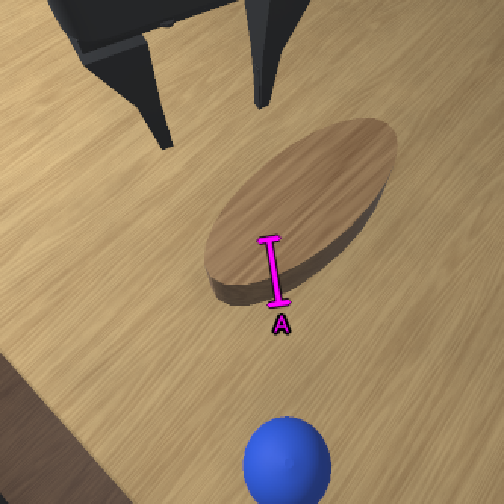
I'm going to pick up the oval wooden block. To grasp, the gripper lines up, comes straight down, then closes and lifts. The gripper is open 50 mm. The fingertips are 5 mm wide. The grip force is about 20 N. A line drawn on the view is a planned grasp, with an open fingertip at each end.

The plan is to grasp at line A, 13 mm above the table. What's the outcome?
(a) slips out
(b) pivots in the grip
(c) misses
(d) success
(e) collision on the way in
e
